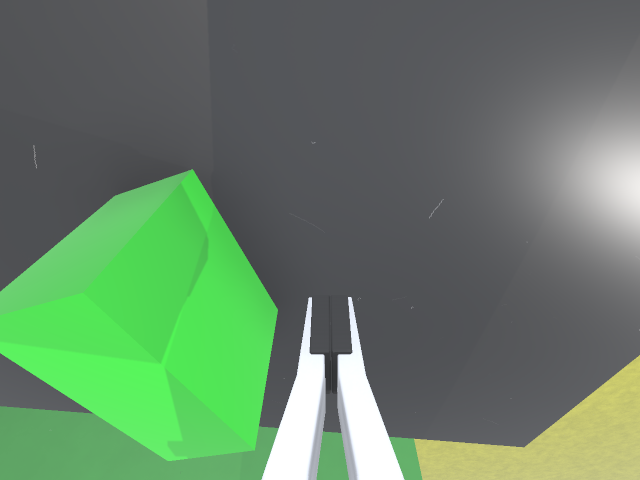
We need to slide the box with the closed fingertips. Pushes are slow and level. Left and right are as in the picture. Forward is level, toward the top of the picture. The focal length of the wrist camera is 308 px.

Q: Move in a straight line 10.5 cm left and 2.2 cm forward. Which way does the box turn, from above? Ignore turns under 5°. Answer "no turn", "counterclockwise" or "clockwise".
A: counterclockwise
